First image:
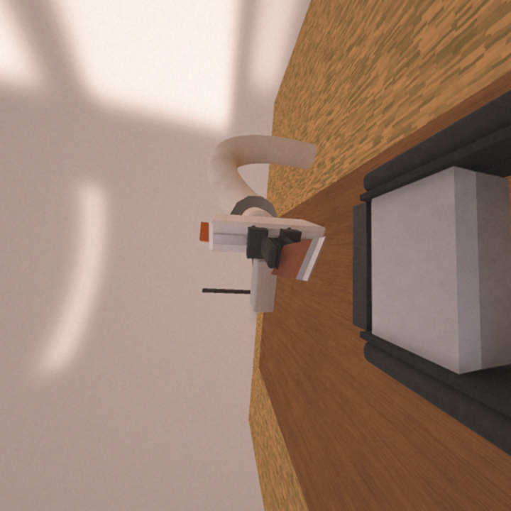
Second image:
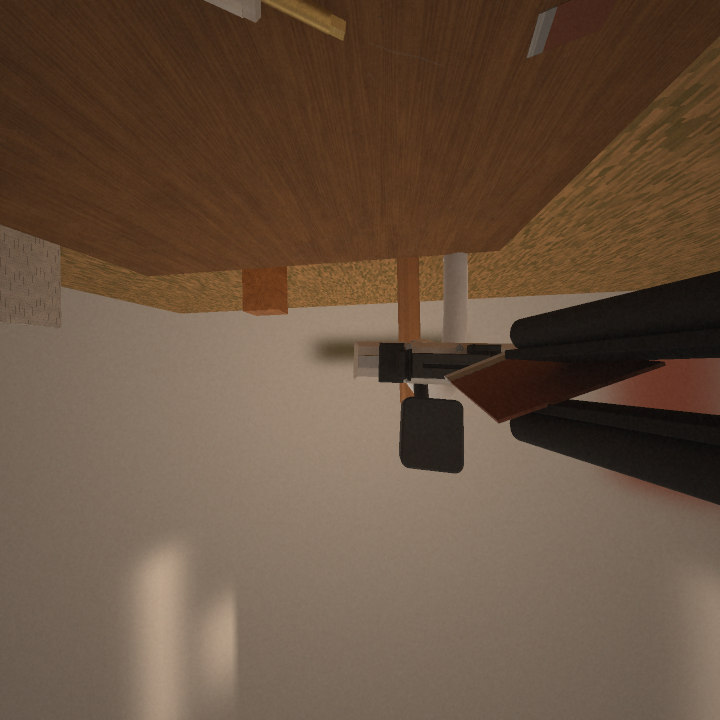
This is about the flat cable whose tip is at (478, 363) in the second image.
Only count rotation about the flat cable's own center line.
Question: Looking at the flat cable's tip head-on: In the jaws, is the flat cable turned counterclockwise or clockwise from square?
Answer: Clockwise
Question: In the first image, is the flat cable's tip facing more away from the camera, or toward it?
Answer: Toward
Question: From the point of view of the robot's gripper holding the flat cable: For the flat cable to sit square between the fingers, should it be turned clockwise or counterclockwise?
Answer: Clockwise
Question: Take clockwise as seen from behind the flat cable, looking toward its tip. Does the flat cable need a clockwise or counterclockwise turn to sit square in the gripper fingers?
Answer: Clockwise
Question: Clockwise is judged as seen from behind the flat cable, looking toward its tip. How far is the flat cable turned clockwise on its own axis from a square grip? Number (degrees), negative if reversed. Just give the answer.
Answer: -25
